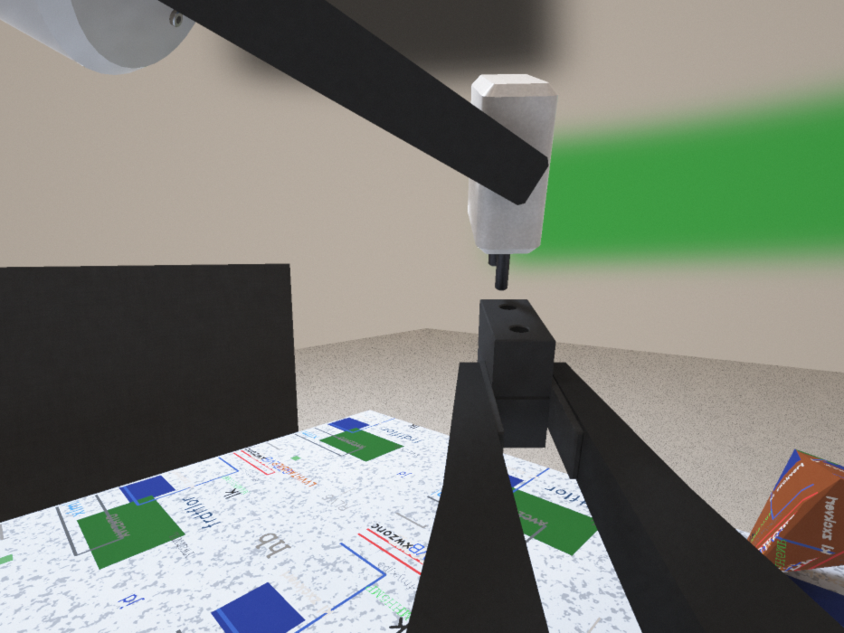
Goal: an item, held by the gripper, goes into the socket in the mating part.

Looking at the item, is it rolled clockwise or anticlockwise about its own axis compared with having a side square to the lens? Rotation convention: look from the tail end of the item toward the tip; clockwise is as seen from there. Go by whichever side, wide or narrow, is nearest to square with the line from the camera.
anticlockwise
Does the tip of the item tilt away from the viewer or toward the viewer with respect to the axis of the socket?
away
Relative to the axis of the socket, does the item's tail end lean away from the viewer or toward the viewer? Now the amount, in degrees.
toward, 12°
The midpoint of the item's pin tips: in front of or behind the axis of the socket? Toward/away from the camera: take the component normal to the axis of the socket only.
behind
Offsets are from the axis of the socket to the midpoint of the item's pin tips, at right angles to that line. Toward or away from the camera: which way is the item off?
Away from the camera
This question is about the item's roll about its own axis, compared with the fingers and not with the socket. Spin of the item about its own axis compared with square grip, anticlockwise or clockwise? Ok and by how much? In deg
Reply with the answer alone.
0°
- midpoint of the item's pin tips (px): (497, 275)
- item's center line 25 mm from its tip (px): (502, 208)
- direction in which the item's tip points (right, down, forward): [0.02, 0.86, 0.51]
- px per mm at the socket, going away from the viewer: 1.1
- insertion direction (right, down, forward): [0.00, 0.95, 0.33]
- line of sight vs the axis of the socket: 70°
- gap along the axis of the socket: 5 mm
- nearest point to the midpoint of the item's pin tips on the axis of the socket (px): (514, 300)
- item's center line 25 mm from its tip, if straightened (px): (501, 205)
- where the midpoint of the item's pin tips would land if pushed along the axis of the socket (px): (496, 289)
